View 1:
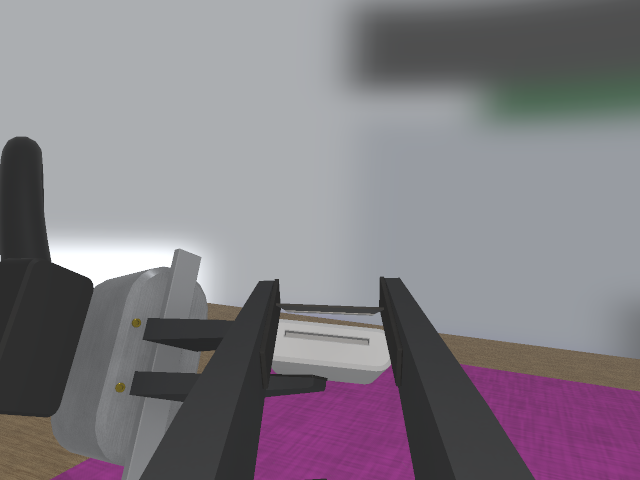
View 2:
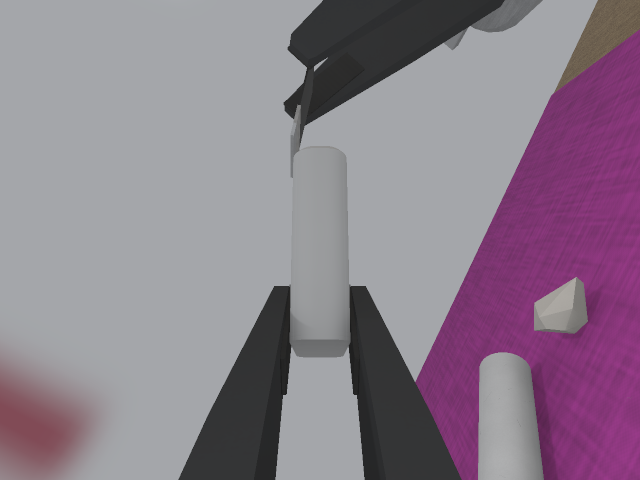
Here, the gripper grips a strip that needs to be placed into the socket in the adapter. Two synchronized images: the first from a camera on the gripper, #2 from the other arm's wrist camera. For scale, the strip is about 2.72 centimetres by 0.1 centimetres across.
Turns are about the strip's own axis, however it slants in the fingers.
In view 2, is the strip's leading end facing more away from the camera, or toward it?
toward

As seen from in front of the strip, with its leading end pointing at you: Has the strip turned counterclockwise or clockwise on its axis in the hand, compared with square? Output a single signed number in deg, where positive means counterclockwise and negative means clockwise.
3.5
